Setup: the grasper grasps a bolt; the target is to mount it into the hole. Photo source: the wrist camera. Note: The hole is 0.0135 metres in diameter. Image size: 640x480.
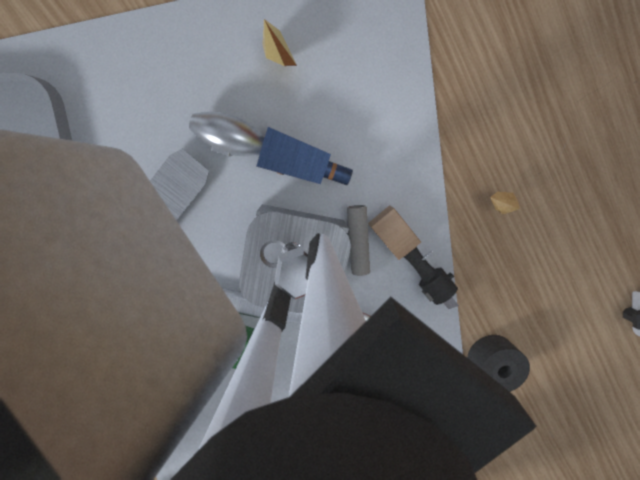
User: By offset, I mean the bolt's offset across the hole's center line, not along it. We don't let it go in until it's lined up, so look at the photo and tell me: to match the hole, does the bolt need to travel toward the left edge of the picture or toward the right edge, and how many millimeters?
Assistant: Toward the left edge, 10 mm
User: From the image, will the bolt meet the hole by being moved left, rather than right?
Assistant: Yes
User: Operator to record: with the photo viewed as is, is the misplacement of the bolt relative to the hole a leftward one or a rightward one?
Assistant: Rightward
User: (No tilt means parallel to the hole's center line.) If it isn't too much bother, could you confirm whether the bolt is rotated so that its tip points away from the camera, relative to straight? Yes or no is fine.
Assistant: Yes
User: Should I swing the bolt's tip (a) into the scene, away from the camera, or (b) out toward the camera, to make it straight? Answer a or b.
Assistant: b
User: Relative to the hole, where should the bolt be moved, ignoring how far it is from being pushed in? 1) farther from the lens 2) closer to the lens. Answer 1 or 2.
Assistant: 1
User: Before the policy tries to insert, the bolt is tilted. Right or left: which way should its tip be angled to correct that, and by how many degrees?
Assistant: Right, 4.2 degrees
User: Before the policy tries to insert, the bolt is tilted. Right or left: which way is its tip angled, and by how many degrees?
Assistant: Left, 4.2 degrees
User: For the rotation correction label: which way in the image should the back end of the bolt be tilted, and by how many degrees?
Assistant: Left, 4.2°
